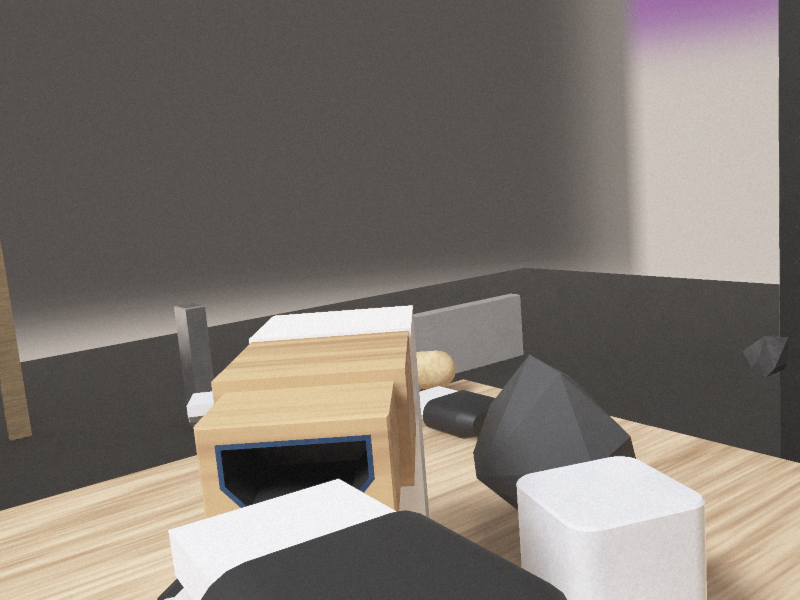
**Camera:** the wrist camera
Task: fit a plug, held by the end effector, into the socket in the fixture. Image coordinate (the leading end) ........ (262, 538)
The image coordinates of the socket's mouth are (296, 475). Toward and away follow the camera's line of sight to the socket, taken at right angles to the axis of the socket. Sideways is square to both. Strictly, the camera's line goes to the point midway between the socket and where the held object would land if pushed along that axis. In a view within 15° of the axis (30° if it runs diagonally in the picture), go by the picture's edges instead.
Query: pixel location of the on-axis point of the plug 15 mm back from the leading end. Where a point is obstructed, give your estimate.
(316, 586)
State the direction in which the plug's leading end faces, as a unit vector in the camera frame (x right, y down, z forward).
[-0.51, -0.05, 0.86]
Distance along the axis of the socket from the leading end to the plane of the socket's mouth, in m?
0.0232 m
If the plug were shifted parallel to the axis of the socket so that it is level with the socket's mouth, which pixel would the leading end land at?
(295, 464)
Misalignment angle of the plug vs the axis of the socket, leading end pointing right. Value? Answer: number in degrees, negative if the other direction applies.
-27
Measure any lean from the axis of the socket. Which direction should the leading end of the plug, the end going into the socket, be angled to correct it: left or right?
right
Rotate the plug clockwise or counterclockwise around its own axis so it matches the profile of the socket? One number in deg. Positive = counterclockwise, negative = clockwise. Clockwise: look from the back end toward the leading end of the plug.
-1
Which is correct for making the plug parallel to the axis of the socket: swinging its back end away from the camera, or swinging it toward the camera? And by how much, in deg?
Away, 19°
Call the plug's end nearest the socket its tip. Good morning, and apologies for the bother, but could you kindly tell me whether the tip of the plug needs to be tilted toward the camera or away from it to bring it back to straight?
Toward
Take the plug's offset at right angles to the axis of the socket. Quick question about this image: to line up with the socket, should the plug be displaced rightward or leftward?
It should be displaced rightward.
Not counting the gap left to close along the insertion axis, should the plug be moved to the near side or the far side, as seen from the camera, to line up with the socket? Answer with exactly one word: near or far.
far
